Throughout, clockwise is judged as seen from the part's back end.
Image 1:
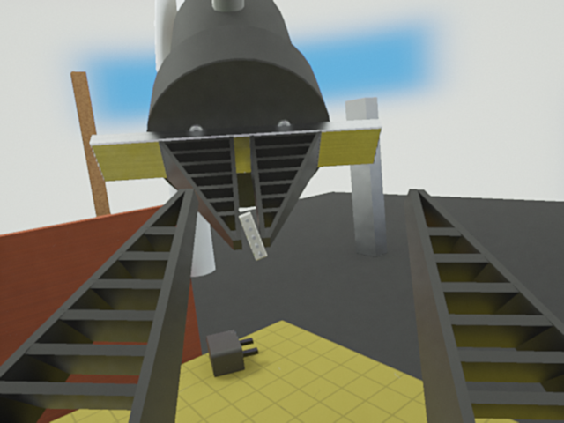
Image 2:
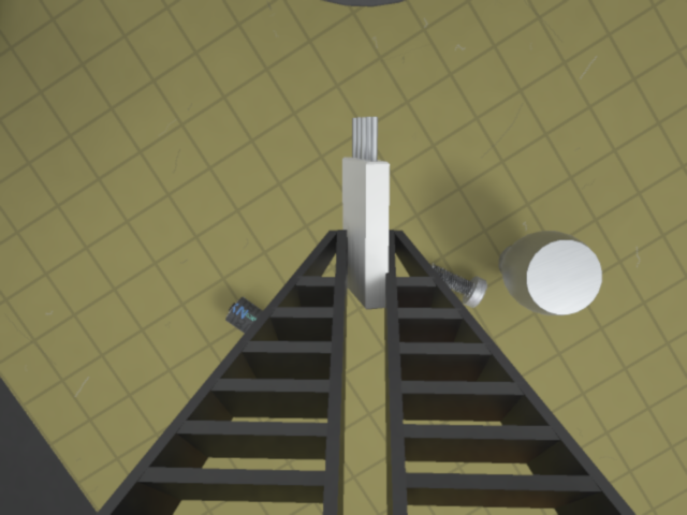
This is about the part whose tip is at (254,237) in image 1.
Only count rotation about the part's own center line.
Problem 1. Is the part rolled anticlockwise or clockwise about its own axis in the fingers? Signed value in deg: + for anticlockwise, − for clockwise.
-17
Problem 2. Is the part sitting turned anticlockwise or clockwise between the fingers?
Clockwise
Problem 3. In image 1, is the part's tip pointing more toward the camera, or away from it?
Toward
